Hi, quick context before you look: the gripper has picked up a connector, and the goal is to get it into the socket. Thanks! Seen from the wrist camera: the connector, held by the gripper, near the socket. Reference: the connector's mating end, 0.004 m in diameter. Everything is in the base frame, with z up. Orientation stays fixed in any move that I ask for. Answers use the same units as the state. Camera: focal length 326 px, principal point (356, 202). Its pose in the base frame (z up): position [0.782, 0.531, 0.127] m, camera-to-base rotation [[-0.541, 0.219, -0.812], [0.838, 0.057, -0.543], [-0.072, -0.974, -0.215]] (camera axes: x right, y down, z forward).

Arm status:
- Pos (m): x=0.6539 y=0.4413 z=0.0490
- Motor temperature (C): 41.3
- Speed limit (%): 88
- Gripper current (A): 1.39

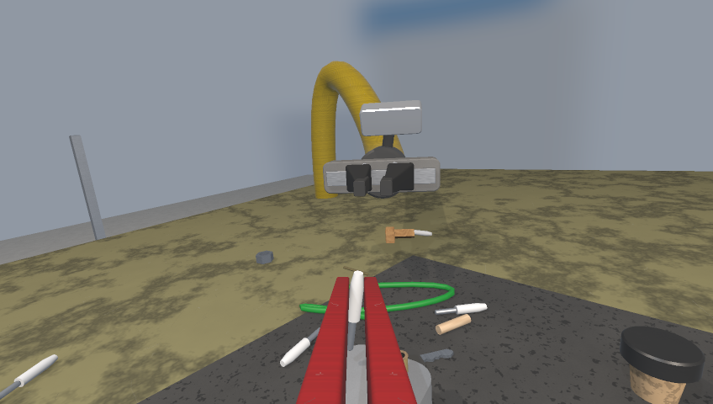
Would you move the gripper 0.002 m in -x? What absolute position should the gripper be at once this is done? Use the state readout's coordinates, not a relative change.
x=0.6519 y=0.4413 z=0.0490
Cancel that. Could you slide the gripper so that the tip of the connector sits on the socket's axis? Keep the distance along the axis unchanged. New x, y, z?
x=0.6442 y=0.4664 z=0.0490
